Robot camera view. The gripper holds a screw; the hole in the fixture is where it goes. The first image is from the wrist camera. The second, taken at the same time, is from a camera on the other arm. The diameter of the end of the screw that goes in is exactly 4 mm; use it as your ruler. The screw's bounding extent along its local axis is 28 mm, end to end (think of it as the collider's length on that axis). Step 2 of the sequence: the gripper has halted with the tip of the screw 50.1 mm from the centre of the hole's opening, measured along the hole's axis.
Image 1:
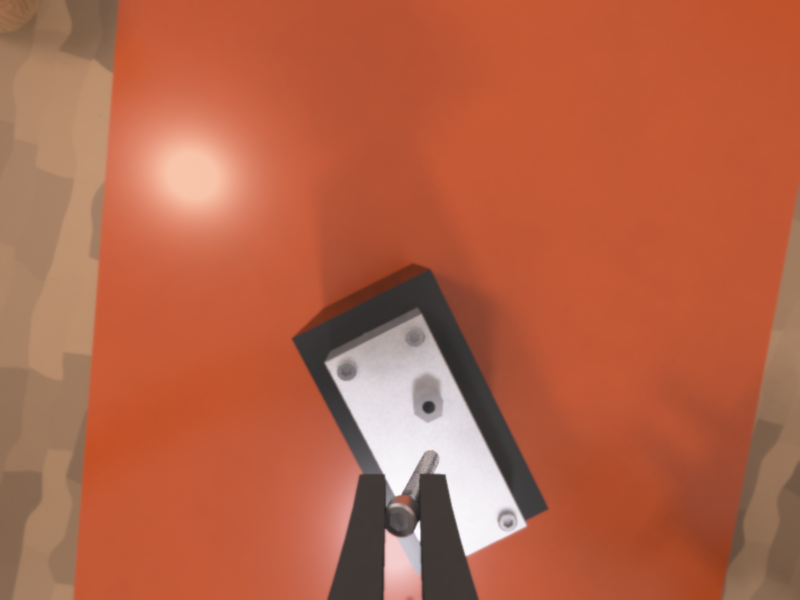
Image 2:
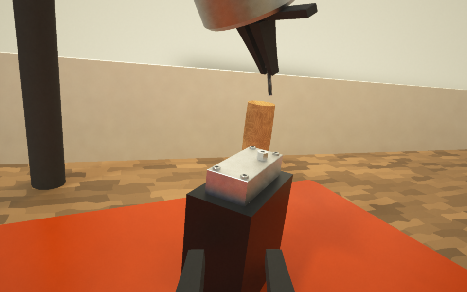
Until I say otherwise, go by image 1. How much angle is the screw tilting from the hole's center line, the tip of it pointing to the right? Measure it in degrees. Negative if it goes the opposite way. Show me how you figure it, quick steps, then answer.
Tip at (431, 457)
20 mm back along its center line: (410, 498)
If it were straight, that would be at (441, 499)
The difference has a component of 29.9 px to the left
At about 5.35 px/mm, that's 29.9 / 5.35 = 5.6 mm
Its rear end leans asin(5.6 / 20) = 16° that way, so its tip points to the right
=> +16

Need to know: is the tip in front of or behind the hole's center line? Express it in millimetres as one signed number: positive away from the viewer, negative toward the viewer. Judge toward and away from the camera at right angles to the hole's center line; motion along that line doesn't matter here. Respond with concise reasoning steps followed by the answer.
Image 1: tip at (431, 457), hole at (428, 407)
Image 2: tip at (270, 95), hole at (262, 151)
Let g be the gap along the axis, d the offset away from image 1's camera, and s the offset to the right in image 1
s ≈ -3.0 mm
In image 1 it looks 10.8 mm out along the axis: 0.3 g + 0.95 d + 0.03 s = 10.8
In image 2 it looks 49.3 mm out along the axis: 0.95 g - 0.26 d - 0.16 s = 49.3
Solving: g = 50.2 mm, d = -4.4 mm
=> -4.4
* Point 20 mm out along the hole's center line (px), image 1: (435, 428)
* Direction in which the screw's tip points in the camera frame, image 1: [0.25, -0.09, 0.96]
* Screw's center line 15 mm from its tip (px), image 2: (269, 78)
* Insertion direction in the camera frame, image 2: [-0.11, 0.95, 0.30]
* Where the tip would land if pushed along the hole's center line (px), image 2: (262, 149)
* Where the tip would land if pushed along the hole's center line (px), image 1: (416, 396)

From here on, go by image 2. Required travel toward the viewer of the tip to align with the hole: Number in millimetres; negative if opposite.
+5.4
